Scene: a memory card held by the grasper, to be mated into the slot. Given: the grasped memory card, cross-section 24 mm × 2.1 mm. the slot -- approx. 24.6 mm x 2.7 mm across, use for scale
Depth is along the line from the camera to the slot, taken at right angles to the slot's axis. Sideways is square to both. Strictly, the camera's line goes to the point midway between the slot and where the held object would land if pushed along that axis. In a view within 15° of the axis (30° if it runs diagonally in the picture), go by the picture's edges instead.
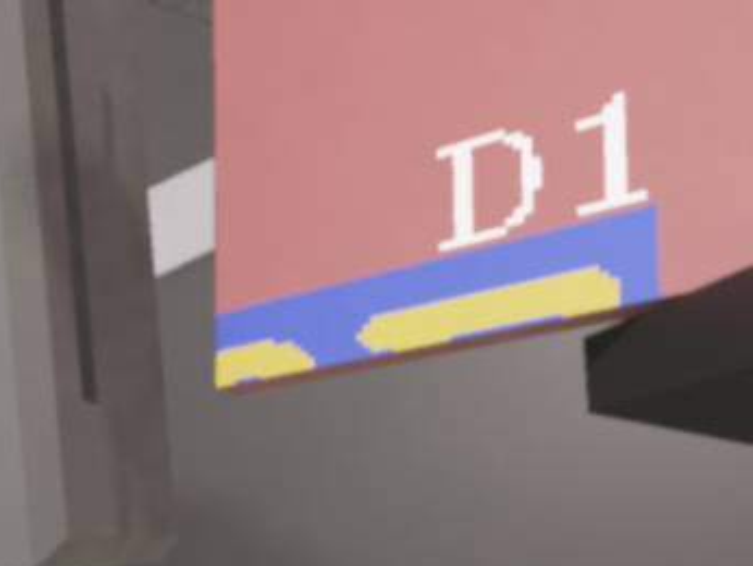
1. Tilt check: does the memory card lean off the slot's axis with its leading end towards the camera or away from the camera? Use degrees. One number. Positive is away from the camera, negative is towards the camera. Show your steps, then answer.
If it were straight, the memory card would be seen about 81° from end-on
It's seen about 68° from end-on
Its back end leans 81 - 68 = 13° towards the camera, so its leading end points away from the camera
Final answer: +13
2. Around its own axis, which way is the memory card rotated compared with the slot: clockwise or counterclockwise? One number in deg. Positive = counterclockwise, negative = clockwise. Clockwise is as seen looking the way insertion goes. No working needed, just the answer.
-8
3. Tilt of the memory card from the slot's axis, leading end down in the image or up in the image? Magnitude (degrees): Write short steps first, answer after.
Leading end at (220, 184)
20 mm back along its center line: (649, 40)
If it were straight, that would be at (648, 70)
The difference has a component of 29.9 px up in the image
At about 23.73 px/mm, that's 29.9 / 23.73 = 1.3 mm
Its back end leans asin(1.3 / 20) = 4° that way, so its leading end points down in the image
Final answer: down, 4°
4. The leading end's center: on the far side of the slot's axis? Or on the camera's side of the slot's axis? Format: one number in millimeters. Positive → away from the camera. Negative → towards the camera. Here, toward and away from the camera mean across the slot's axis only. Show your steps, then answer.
Leading end at (220, 184), slot at (70, 176)
Gap along the axis ≈ 6.7 mm
Pushed straight in, it lands at (106, 215)
Its miss has a component of 28.8 px away from the camera
Scale that way ≈ 4.81 px/mm
Offset = 28.8 / 4.81 = 6.0 mm
Final answer: +6.0
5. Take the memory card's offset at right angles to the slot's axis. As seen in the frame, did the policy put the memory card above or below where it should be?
Below
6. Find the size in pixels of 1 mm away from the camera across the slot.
5.2
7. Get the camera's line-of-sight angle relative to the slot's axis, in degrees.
74°
